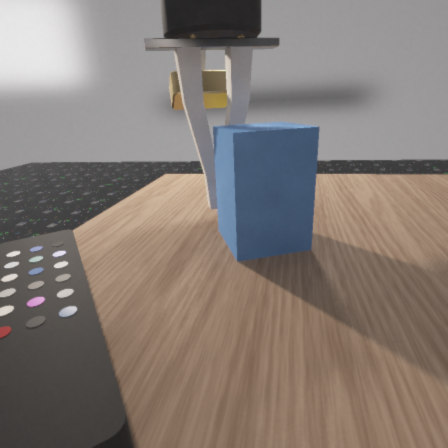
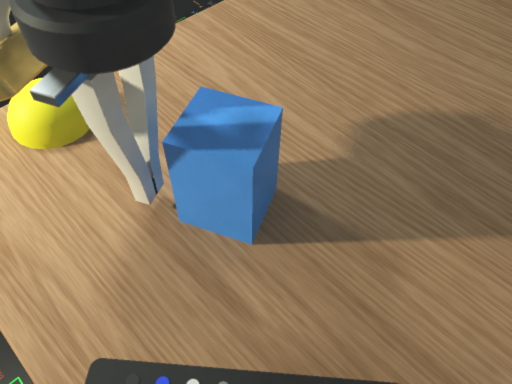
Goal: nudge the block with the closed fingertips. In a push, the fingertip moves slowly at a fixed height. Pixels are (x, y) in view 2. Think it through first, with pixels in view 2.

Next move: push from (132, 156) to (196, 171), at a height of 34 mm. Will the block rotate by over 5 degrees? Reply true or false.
Center of mass: (227, 168)
Looking along the push, its line passes 3 mm right of the center of mass.
That leaves almost no lever to turn it.
Answer: false
